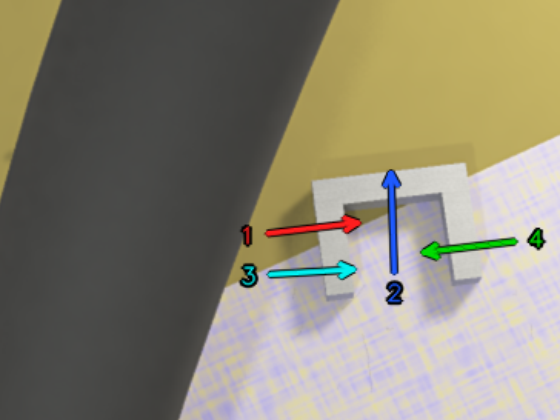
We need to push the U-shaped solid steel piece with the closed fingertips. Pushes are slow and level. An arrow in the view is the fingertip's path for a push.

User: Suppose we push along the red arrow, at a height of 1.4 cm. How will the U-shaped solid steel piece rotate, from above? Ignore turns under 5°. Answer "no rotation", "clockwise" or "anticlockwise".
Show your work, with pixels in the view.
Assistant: The push goes from [268, 233] to [357, 222].
In the view, it goes mostly right.
The center of mass is at [393, 219].
The push's line passes through the center of mass.
Pushing right, through the center of mass, slides it with almost no turn.
Answer: no rotation
